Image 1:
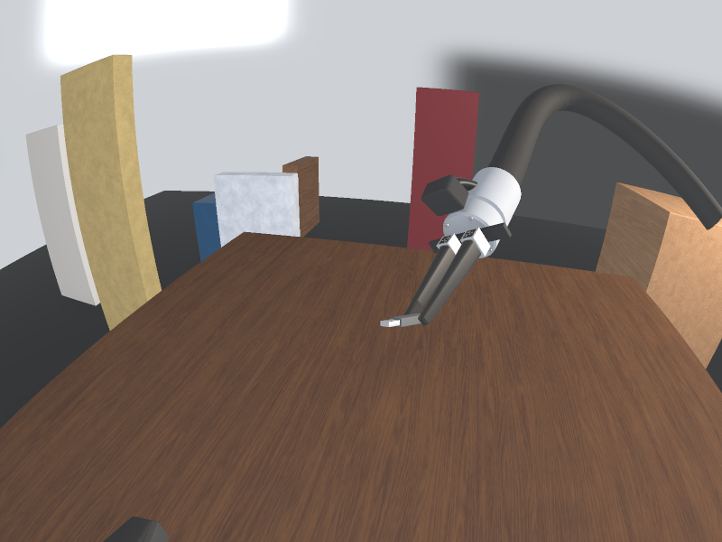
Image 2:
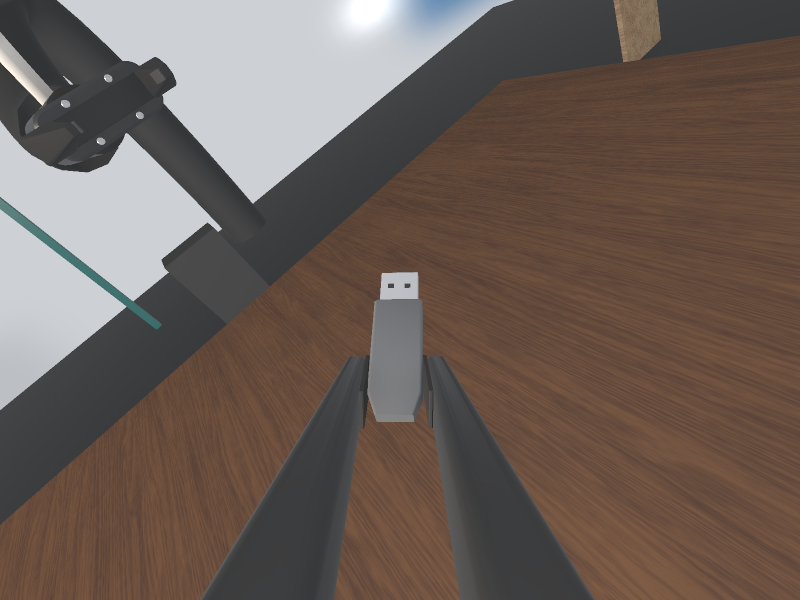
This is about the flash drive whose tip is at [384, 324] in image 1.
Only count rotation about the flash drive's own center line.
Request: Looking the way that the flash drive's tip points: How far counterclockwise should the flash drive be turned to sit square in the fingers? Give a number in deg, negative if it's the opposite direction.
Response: -5
